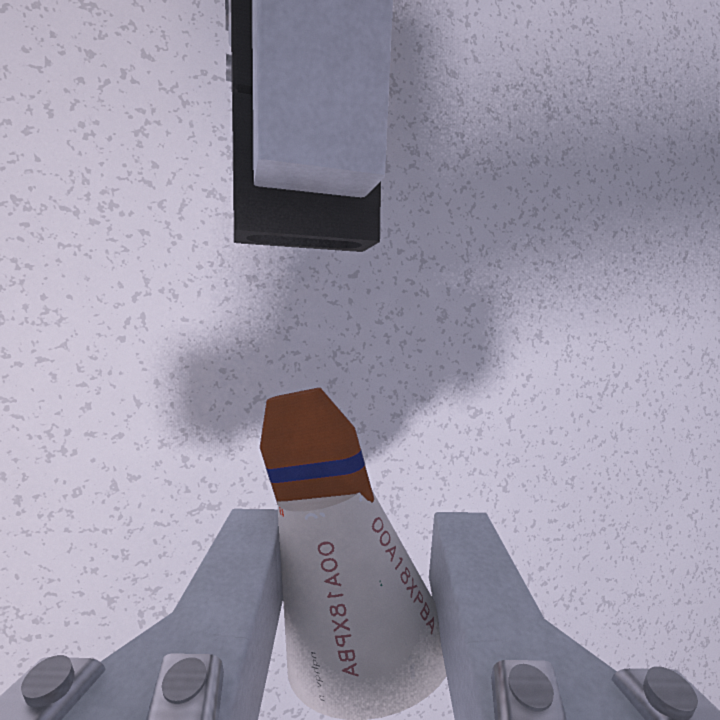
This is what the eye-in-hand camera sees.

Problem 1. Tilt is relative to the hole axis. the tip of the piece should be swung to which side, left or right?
right

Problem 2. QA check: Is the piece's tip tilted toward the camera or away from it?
The tip is tilted 2° toward the camera.

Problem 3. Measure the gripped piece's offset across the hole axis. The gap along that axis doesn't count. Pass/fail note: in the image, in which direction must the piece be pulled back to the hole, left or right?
Right

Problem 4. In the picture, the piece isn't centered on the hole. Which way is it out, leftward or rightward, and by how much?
Leftward, 2.0 mm
